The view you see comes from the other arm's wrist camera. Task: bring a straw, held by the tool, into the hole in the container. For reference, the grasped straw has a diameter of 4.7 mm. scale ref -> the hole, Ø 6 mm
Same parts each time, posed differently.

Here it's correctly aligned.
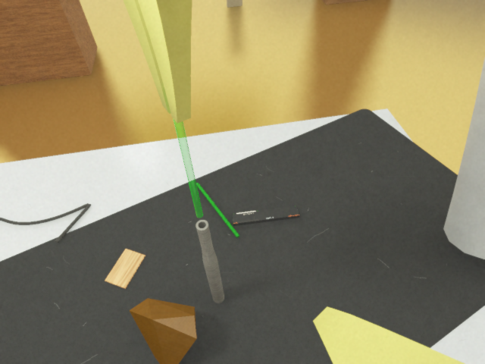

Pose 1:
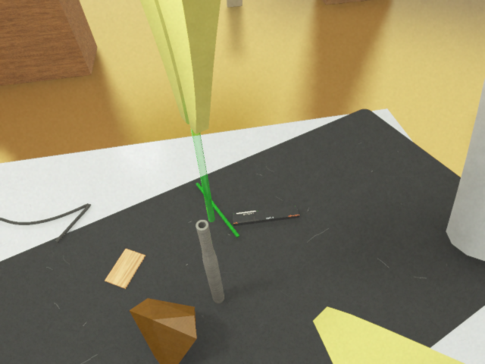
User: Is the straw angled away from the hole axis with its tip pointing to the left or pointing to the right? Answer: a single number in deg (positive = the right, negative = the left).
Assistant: 0
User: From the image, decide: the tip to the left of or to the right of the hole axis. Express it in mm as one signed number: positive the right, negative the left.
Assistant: +7.9
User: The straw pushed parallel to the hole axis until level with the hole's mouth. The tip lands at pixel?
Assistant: [212, 222]
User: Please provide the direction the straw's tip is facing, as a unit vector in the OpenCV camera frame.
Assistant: [0.03, 0.64, 0.77]
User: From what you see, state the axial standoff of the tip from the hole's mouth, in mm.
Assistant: 4.3 mm

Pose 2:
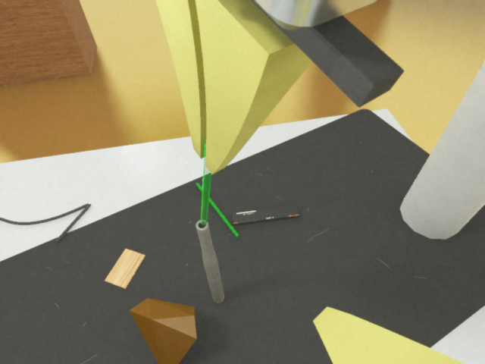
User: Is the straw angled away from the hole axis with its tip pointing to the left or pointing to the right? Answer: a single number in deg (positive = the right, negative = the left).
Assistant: -6
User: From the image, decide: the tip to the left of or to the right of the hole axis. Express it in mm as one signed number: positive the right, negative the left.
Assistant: +1.6
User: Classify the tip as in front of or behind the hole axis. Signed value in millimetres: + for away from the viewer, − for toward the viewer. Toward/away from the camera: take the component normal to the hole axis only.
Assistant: +1.5
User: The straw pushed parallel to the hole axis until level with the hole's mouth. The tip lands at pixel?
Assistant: [203, 222]
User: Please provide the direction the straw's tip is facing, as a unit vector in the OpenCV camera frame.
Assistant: [-0.13, 0.46, 0.88]
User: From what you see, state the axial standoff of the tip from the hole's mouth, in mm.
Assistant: 0.9 mm

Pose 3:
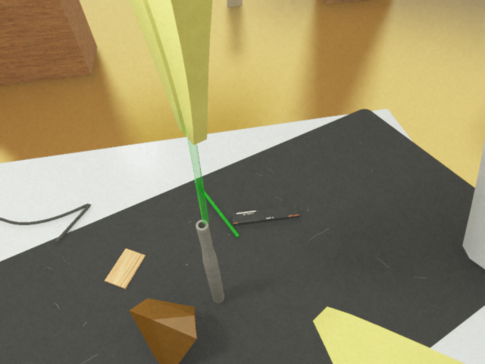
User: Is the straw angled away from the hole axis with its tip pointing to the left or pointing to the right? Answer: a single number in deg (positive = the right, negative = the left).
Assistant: -1
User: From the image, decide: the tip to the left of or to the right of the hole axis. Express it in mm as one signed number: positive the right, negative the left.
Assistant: +3.2
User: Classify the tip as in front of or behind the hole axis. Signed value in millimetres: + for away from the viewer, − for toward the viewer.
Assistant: -1.1
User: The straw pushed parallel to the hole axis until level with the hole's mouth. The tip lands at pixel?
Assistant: [206, 225]
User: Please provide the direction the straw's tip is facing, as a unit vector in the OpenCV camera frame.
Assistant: [-0.01, 0.59, 0.81]
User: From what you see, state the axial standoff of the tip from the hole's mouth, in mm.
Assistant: 5.1 mm

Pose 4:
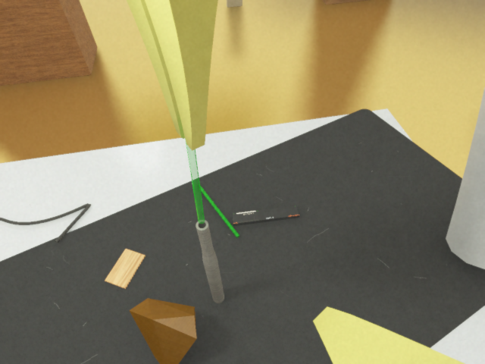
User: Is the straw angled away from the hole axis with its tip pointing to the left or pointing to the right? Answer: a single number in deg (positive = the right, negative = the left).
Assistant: -2
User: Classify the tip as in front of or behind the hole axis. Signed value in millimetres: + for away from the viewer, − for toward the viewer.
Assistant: +2.7
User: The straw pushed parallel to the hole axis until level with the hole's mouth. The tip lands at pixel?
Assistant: [201, 222]
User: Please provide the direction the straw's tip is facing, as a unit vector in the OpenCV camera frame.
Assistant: [-0.04, 0.57, 0.82]
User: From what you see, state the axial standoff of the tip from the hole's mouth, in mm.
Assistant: 1.3 mm

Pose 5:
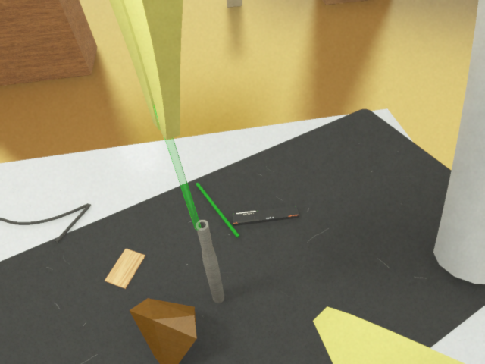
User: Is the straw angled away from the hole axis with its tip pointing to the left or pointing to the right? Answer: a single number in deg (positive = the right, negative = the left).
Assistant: +2
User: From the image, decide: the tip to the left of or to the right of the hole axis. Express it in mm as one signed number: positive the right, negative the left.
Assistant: -3.4
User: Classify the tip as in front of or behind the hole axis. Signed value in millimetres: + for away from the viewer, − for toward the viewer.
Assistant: -5.1
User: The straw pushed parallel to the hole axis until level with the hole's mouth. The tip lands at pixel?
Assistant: [198, 231]
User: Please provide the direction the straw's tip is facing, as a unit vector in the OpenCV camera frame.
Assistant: [0.07, 0.65, 0.75]
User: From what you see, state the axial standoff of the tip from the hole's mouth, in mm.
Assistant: 5.8 mm

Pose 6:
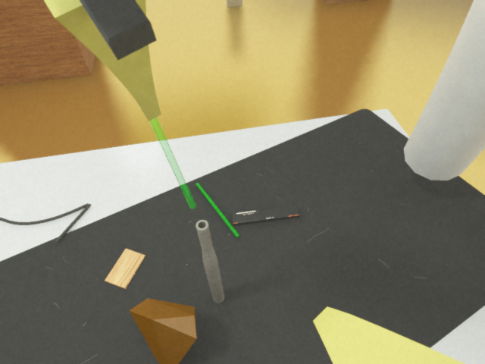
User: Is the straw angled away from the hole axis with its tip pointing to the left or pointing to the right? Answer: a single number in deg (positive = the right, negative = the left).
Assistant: +7
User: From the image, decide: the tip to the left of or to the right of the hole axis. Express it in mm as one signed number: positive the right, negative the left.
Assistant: -3.3
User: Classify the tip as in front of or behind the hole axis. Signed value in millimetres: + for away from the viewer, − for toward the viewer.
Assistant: +10.6
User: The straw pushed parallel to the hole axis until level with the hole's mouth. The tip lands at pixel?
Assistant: [195, 214]
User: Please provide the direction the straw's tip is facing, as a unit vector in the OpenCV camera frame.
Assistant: [0.14, 0.63, 0.76]
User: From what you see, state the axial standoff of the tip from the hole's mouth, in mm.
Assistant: 11.5 mm

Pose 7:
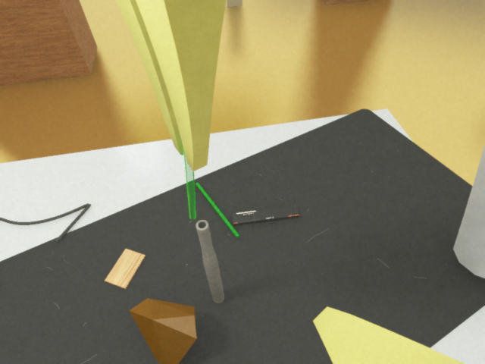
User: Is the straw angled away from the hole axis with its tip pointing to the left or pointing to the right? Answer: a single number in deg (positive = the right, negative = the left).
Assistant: -4
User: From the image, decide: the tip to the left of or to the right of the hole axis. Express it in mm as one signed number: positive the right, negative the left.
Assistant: -5.3
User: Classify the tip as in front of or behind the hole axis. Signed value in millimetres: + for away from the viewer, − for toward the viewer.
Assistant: +5.2
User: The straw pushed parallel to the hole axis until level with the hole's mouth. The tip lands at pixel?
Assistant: [193, 221]
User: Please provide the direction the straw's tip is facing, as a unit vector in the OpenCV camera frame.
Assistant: [-0.12, 0.43, 0.90]
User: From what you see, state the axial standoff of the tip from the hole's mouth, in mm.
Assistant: 6.0 mm
